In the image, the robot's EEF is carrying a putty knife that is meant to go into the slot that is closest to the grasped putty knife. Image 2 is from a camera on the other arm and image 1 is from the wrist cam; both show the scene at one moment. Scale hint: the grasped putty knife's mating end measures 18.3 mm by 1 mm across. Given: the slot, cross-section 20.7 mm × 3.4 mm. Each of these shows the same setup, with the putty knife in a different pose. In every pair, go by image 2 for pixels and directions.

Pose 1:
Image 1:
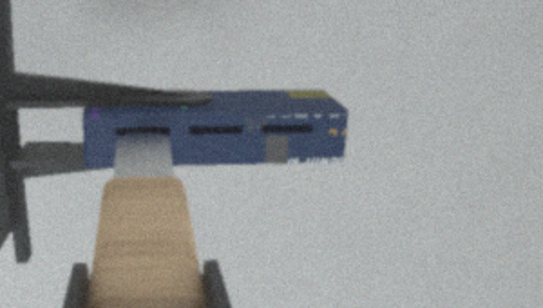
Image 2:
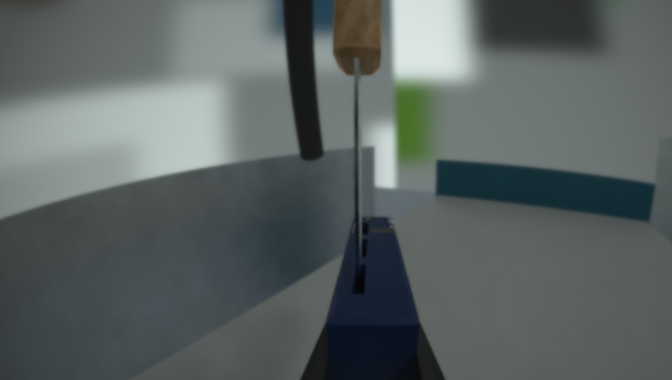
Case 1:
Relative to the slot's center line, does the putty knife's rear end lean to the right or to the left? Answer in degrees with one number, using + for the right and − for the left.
0.0

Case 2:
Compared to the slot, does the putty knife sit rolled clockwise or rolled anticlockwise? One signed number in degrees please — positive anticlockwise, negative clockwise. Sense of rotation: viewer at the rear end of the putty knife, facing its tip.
0.0

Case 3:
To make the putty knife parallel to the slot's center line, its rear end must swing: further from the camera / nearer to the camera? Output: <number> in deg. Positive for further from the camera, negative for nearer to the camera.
0.0

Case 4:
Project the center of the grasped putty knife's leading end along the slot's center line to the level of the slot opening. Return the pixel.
(359, 277)

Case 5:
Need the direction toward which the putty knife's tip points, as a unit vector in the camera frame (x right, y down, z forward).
[0.00, 0.97, 0.23]

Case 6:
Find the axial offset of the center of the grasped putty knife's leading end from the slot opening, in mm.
2.9 mm

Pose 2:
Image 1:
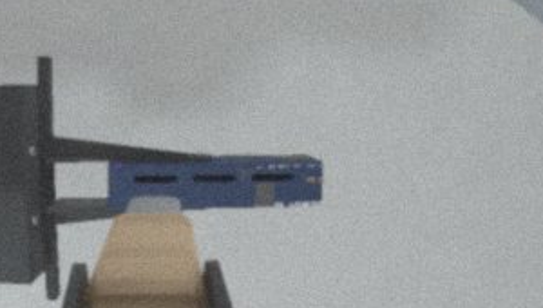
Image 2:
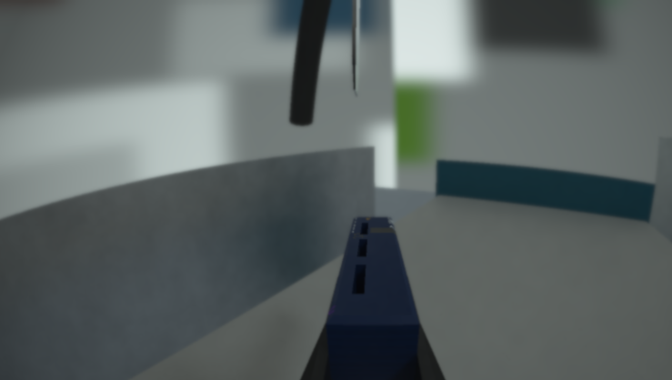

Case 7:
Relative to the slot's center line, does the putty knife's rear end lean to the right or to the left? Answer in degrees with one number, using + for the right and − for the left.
0.1

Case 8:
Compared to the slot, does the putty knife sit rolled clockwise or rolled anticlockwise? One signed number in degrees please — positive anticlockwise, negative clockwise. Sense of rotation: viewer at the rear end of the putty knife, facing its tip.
0.0

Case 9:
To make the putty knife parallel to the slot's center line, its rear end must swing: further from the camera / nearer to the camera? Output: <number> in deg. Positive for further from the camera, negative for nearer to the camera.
0.1

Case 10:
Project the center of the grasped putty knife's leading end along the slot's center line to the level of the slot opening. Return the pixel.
(357, 276)

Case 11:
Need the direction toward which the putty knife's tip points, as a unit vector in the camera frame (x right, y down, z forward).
[0.00, 0.97, 0.24]

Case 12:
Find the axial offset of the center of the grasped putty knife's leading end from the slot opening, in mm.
52.9 mm

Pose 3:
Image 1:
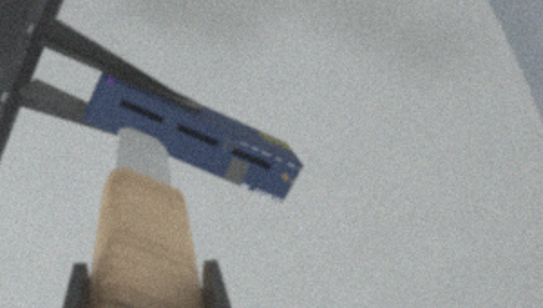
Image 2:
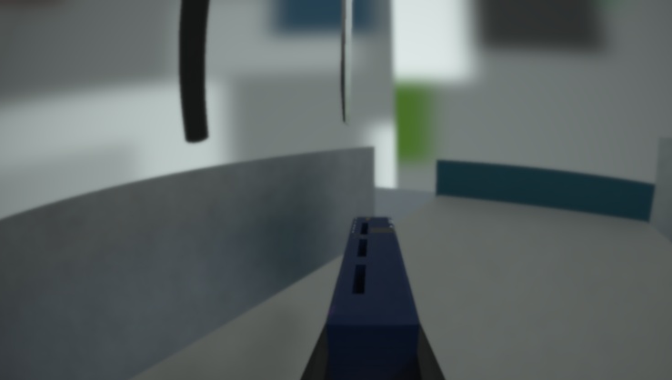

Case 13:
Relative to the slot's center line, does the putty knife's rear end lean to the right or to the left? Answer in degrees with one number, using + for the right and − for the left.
0.0

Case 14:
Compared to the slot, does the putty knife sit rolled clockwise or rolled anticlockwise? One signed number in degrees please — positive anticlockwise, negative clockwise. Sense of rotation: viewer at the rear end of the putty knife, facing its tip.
-0.5

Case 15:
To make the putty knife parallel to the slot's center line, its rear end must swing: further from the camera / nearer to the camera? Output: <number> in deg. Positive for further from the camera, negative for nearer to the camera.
0.0

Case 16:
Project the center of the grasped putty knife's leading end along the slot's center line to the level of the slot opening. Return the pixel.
(349, 279)

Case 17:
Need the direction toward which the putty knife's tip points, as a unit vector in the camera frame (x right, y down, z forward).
[0.00, 0.97, 0.23]

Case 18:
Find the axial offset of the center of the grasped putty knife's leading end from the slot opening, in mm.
44.2 mm

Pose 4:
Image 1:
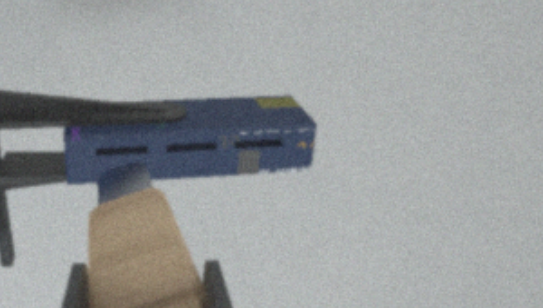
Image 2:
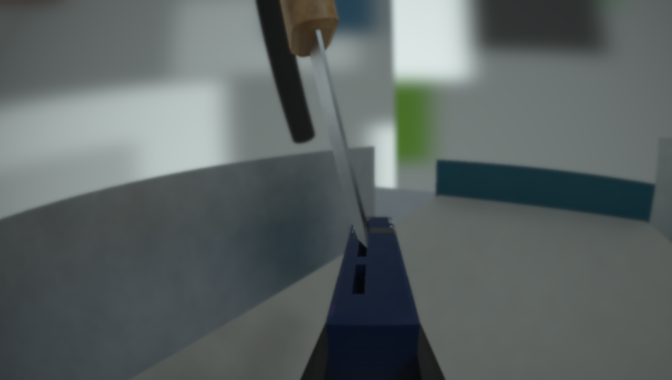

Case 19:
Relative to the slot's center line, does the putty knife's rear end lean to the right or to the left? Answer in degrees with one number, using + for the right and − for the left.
-13.2

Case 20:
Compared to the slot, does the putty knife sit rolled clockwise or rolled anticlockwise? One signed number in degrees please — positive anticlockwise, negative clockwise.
16.4

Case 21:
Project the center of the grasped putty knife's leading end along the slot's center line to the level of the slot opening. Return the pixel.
(363, 279)

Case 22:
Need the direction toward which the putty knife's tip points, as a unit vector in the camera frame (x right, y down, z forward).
[0.23, 0.95, 0.23]

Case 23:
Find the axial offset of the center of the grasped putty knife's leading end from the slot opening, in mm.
11.4 mm
